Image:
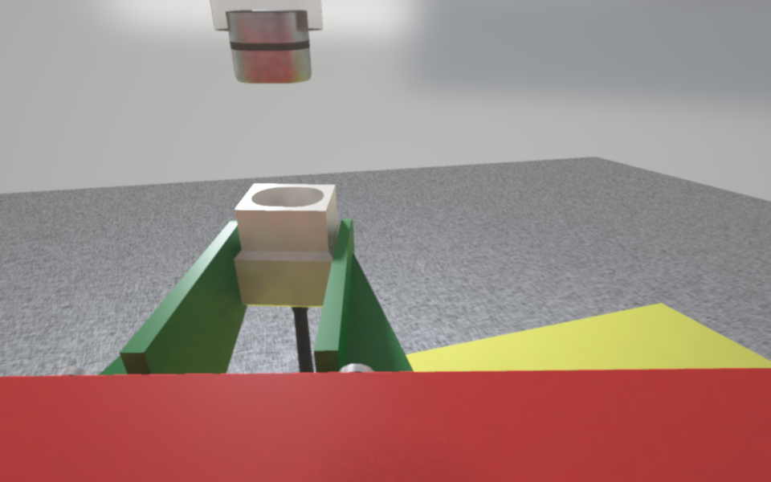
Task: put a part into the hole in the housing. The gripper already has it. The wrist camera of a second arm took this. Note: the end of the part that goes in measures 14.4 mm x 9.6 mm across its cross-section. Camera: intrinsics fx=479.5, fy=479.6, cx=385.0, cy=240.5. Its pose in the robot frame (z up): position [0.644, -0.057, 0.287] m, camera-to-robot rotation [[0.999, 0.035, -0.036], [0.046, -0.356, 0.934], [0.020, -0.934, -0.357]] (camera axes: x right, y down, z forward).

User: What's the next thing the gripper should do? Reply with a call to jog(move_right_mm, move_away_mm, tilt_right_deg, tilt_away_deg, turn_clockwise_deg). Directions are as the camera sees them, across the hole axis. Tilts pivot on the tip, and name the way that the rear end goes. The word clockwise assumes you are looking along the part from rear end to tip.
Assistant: jog(0.1, 0.3, 0, 0, 0)

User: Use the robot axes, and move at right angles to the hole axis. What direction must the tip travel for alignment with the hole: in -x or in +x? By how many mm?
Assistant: 0 mm

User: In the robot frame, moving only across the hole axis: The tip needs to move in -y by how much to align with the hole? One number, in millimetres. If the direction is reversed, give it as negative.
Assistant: 0

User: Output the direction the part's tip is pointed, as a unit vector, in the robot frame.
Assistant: [0.02, 0.14, -0.99]

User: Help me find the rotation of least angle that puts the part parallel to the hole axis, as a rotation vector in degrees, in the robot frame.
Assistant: [0, 0, 0]

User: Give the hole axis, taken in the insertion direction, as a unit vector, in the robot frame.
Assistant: [0.02, 0.14, -0.99]

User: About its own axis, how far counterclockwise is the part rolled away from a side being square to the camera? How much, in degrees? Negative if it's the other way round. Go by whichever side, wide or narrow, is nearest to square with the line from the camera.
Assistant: -15.3
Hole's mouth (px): x=287, y=196
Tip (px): x=274, y=79
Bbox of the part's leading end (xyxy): [238, 74, 310, 83]
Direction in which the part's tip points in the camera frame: [0.00, 0.88, 0.48]
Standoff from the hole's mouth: 24 mm
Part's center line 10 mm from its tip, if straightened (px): x=267, y=21
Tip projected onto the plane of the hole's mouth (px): x=287, y=197
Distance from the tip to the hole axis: 0 mm
